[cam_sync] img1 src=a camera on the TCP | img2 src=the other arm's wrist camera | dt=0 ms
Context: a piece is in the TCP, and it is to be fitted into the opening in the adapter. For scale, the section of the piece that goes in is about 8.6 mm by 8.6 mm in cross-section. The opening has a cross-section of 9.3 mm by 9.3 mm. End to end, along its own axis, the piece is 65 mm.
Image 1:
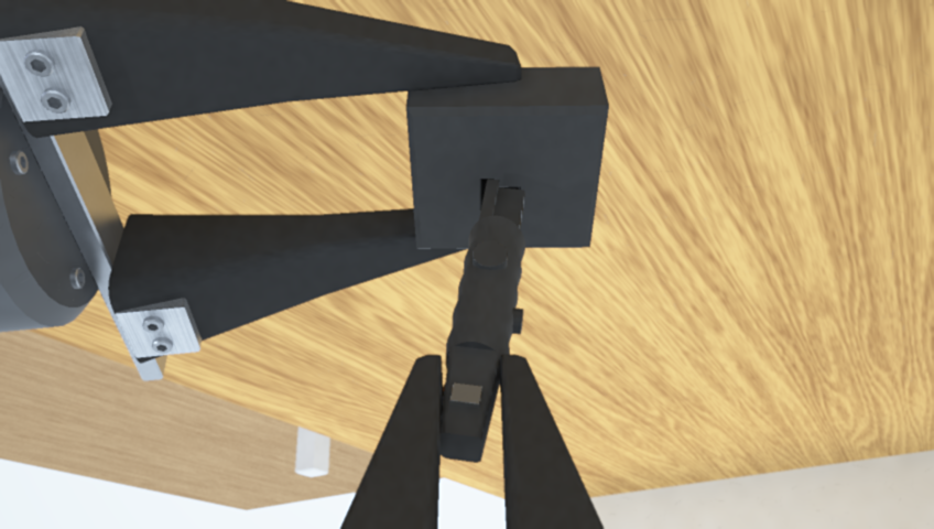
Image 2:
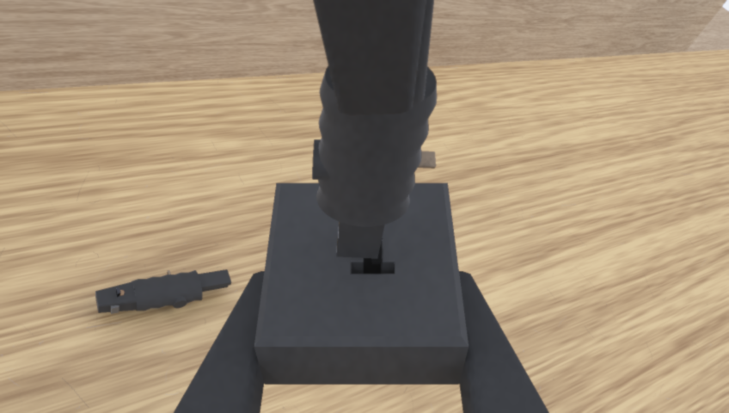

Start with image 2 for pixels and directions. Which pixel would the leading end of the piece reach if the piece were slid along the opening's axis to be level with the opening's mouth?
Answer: (357,251)

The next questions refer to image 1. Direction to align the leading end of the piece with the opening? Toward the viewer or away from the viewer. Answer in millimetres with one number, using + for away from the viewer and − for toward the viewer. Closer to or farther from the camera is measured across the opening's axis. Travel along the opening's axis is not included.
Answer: 3

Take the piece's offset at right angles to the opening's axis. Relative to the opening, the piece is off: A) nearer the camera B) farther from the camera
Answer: A

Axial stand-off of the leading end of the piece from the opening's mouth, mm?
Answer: 4 mm

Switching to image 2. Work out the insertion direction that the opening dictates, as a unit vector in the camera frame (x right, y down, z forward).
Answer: [0.00, 0.66, 0.75]

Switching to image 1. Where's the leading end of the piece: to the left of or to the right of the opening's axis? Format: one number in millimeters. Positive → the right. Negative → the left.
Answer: 1

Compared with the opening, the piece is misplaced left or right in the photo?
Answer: Right

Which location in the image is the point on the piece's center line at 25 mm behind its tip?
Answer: (491,275)

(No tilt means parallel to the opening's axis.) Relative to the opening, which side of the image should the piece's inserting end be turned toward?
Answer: Left

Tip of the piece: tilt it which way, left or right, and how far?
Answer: 9° to the left

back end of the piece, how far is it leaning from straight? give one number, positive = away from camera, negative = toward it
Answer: +4°

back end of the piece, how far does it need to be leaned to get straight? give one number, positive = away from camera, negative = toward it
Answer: -4°

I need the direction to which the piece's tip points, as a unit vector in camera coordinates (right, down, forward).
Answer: [0.16, -0.74, 0.65]

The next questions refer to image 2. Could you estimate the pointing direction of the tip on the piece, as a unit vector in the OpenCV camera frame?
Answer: [-0.08, 0.54, 0.84]

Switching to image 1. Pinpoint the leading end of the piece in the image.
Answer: (506,193)

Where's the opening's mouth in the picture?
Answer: (500,194)

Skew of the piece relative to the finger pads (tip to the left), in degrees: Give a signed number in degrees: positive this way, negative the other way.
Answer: -9

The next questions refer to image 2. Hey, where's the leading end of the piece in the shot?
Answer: (357,240)

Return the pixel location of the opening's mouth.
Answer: (372,255)

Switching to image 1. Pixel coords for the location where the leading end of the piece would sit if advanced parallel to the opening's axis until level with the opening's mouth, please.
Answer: (505,183)

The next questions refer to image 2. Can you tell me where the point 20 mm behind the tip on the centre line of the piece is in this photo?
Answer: (364,187)

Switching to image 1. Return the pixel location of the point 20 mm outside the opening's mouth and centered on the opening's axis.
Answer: (503,252)
